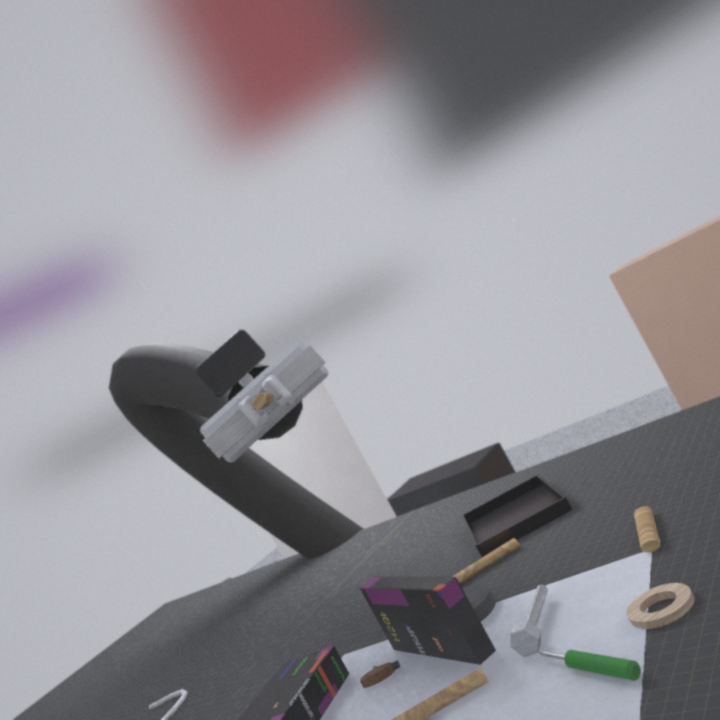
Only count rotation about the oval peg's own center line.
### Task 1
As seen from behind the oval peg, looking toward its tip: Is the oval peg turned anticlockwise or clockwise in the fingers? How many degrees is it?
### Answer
16° clockwise
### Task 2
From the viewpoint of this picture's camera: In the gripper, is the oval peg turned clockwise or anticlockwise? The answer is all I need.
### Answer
Anticlockwise
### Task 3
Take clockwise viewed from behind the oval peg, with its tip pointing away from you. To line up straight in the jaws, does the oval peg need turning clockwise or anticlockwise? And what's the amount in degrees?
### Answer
16° anticlockwise
